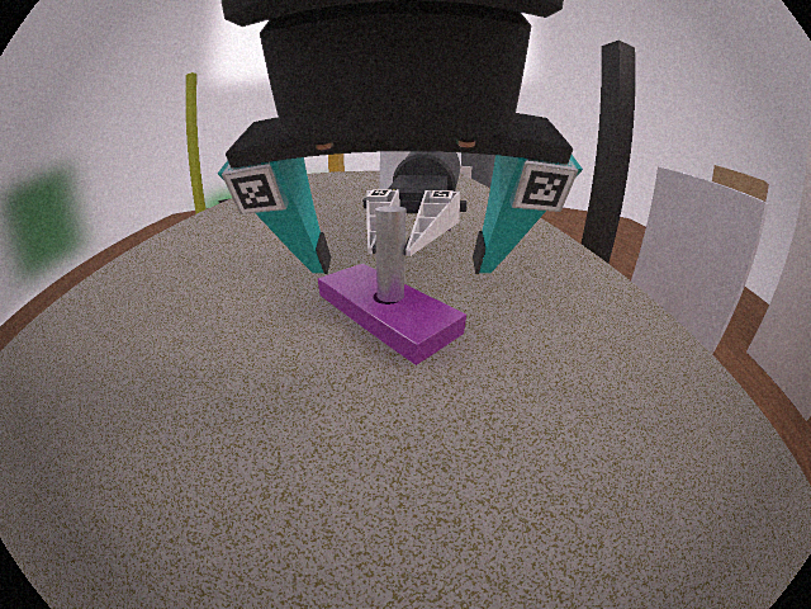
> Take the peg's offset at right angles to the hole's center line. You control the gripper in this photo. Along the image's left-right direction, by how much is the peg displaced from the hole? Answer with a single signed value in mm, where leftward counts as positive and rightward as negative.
-2.2 mm

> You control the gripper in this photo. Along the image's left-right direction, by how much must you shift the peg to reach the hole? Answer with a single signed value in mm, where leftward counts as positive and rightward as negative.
+2.2 mm
